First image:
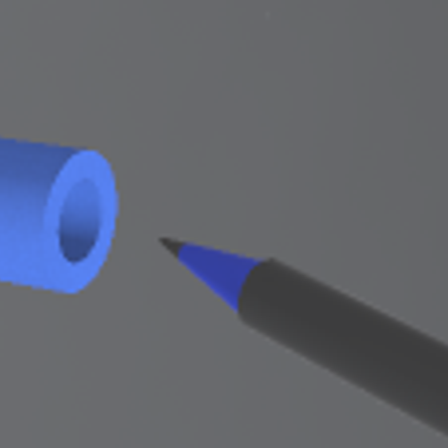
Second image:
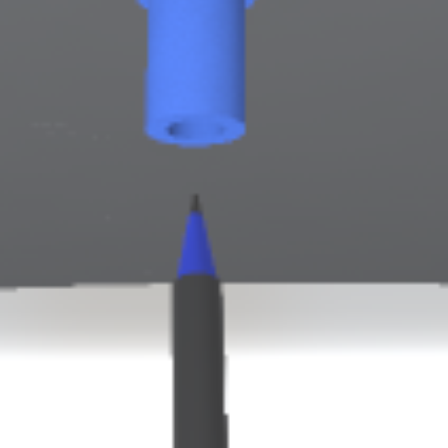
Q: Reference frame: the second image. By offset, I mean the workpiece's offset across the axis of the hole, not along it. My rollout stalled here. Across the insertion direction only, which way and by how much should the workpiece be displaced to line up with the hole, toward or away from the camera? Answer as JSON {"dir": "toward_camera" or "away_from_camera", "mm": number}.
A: {"dir": "away_from_camera", "mm": 1.1}
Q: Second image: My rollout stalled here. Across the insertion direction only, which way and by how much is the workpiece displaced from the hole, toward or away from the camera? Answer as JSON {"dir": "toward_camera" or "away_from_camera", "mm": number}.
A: {"dir": "toward_camera", "mm": 1.1}
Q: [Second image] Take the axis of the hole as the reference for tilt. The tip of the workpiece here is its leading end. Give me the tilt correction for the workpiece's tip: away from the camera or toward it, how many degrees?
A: Toward the camera, 23°
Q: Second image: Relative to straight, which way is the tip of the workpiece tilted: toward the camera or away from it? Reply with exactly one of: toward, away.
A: away
